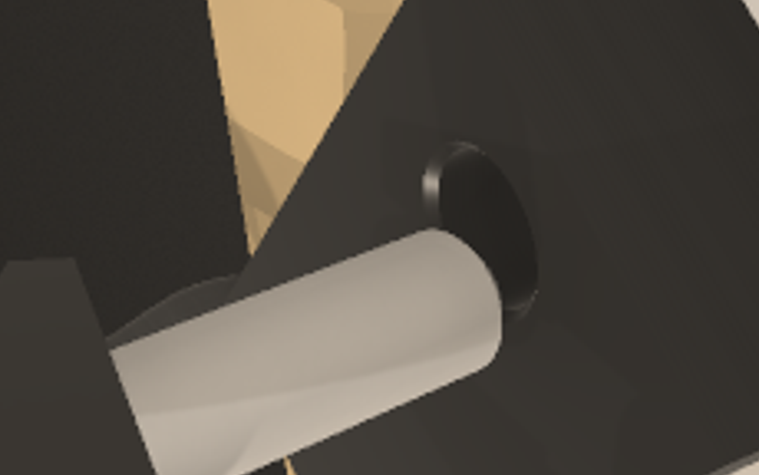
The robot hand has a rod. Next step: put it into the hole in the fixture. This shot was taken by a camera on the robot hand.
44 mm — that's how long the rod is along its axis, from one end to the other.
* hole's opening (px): (477, 233)
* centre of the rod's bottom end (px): (462, 295)
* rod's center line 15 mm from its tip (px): (307, 359)
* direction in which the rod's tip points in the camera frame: [0.84, -0.32, 0.43]
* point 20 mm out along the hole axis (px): (250, 318)
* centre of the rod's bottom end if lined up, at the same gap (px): (432, 250)
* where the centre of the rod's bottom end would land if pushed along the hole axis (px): (508, 277)
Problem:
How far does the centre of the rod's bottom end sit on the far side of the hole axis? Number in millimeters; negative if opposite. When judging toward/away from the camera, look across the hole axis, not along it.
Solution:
-1.8
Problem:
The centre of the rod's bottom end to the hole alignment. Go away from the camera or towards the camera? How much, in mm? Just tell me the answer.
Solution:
1.8 mm away
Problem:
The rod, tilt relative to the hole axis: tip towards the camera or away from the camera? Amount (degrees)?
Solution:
11° away
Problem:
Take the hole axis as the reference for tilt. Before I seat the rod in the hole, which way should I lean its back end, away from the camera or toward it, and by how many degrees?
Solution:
Away from the camera, by 11 degrees.
